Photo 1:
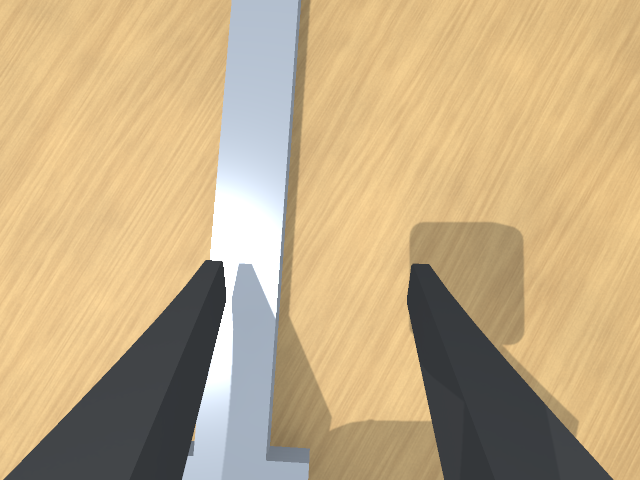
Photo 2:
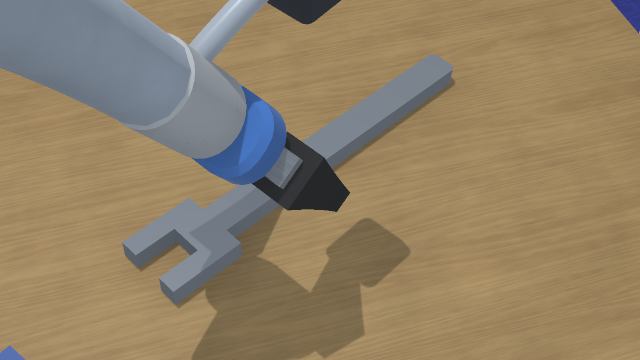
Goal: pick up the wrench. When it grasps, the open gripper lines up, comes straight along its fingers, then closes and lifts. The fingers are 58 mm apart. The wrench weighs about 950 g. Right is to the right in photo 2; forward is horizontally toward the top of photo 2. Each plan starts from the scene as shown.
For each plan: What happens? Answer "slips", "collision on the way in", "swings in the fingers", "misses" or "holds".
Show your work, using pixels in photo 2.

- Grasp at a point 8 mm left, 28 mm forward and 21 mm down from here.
Open fingertips: [267, 146] and [325, 188]
Their height above the table: 11 mm
Way in: clear.
The fingers overlap it by 10 mm from their tips.
Width at the pads: 25 mm
Once gripped, the pads press on it head-on.
Weight: about 950 g
Center of mass: [297, 168]
The pads can hold that.
Answer: holds

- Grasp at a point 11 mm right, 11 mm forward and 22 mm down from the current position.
Open fingertips: [292, 163] and [352, 207]
Their height above the table: 10 mm
Way in: a finger hits the wrench at [282, 167].
Answer: collision on the way in

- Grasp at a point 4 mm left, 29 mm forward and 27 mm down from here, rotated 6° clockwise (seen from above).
Open fingertips: [276, 148] and [328, 193]
Their height above the table: 6 mm
Way in: clear.
The fingers overlap it by 16 mm from their tips.
Width at the pads: 25 mm
Once gripped, the pads press on it head-on.
Weight: about 950 g
Center of mass: [297, 168]
The pads can hold that.
Answer: holds

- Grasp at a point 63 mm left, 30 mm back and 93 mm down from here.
Open fingertips: [193, 265] and [246, 311]
Their height above the table: -60 mm
Way in: a finger hits the wrench at [125, 245].
Answer: collision on the way in

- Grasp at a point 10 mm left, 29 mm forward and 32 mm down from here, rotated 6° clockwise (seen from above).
Open fingertips: [268, 151] and [320, 197]
Their height above the table: 1 mm
Way in: a finger hits the table at [261, 157].
Answer: collision on the way in
